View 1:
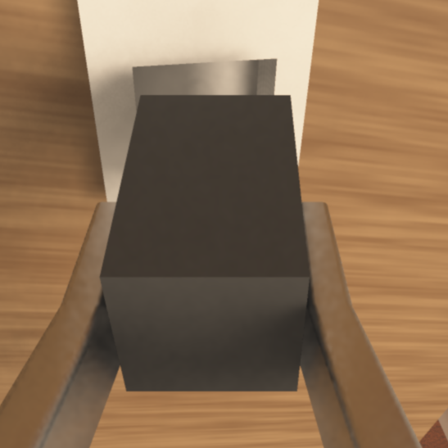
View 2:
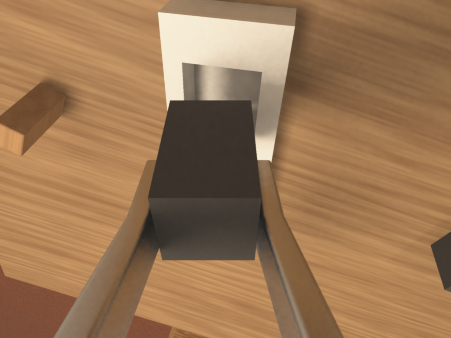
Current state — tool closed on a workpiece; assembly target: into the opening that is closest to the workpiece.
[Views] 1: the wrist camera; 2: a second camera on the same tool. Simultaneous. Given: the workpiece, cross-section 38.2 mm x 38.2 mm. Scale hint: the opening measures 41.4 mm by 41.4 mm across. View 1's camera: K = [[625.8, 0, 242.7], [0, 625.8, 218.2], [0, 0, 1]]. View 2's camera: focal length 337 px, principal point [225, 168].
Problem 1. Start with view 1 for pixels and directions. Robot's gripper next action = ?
Swing the workpiece's back end 10° right and 2° away from the camera, pivoting on its leading end. Roll it 2° clockwise, as seen from its back end. Move the workpiece 4.5 mm away from the camera. Then push it straight in.
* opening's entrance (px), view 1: [206, 123]
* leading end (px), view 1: [217, 155]
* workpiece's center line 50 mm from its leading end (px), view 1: [210, 295]
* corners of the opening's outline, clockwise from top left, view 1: [132, 66], [277, 58], [268, 171], [142, 181]
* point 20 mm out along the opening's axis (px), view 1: [216, 163]
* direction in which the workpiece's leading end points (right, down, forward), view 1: [0.00, -0.68, 0.73]
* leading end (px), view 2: [211, 133]
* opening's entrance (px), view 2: [220, 102]
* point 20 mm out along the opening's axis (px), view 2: [212, 123]
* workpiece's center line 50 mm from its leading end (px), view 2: [207, 208]
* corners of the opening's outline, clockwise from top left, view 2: [181, 62], [262, 72], [254, 137], [185, 128]
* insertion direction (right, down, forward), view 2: [0.18, -0.66, 0.72]
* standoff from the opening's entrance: 22.2 mm
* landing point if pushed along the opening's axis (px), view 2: [220, 109]
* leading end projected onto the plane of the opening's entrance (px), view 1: [206, 110]

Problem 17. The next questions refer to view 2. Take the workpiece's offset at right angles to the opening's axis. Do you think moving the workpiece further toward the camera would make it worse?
No
